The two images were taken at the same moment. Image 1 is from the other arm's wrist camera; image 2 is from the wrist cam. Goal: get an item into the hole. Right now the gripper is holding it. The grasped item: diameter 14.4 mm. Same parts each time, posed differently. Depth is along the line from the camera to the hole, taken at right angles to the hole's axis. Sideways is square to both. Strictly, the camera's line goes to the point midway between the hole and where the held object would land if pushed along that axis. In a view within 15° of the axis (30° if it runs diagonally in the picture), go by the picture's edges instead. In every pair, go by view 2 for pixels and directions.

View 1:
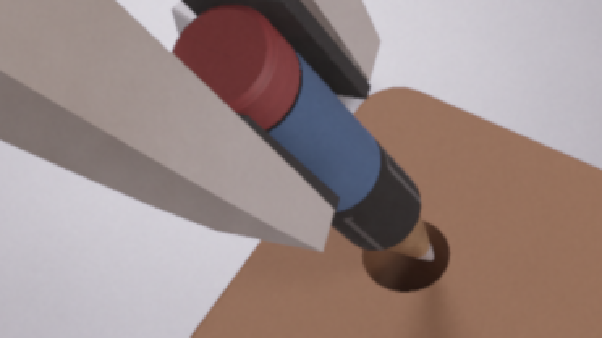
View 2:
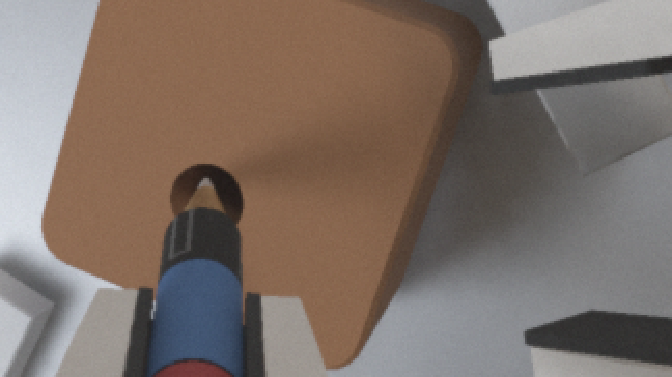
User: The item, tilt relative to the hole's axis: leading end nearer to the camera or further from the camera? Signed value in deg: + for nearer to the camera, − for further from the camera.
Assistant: -9.1
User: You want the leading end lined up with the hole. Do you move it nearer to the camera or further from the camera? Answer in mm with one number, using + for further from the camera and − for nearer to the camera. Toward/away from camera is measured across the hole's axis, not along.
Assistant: 3.0

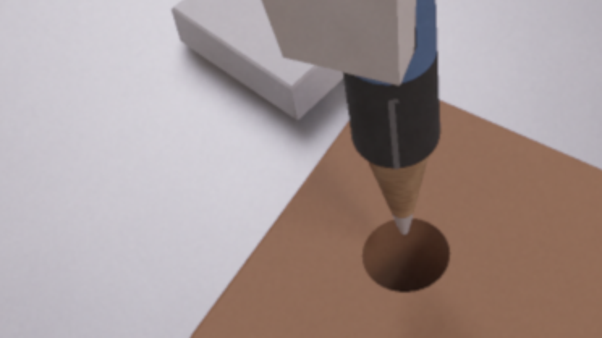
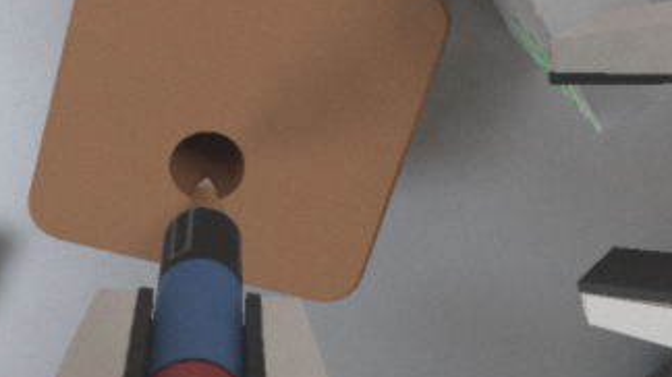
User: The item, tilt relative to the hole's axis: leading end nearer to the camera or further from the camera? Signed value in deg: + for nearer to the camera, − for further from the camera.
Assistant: 0.0
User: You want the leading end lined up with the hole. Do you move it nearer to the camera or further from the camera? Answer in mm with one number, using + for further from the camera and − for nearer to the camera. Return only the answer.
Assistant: 0.0

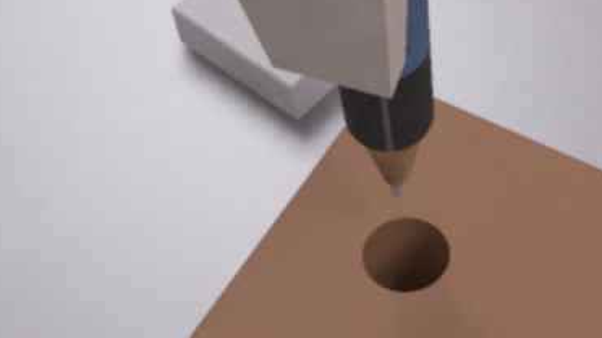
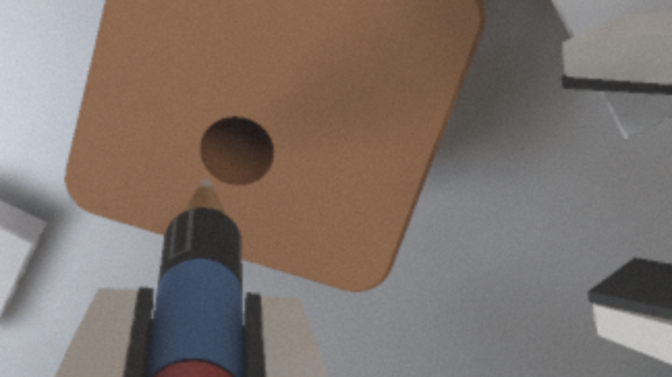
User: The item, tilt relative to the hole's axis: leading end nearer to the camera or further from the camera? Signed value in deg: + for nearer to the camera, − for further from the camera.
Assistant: -3.9
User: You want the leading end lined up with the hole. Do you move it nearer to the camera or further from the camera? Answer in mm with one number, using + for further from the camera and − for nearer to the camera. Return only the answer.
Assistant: -3.4
